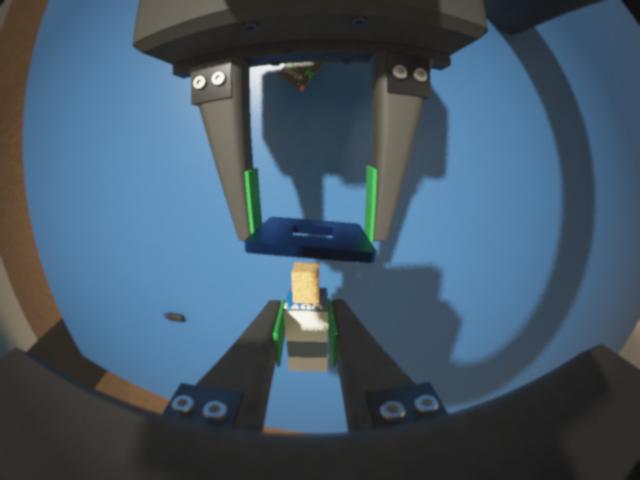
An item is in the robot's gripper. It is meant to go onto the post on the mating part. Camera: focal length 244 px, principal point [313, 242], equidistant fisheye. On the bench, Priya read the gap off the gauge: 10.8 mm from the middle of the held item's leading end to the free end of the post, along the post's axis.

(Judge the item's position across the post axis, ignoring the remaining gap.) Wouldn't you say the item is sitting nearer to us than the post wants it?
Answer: No
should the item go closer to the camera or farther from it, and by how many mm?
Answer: closer to the camera, 5 mm
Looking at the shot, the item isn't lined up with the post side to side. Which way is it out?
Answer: Right
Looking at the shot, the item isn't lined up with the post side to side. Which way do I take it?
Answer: Left
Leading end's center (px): [312, 240]
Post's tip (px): [306, 267]
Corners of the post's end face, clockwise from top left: [294, 262], [319, 262], [318, 272], [291, 272]
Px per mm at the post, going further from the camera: 0.9
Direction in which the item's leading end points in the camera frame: [-0.07, 0.95, 0.29]
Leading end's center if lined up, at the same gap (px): [305, 243]
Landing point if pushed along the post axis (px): [312, 263]
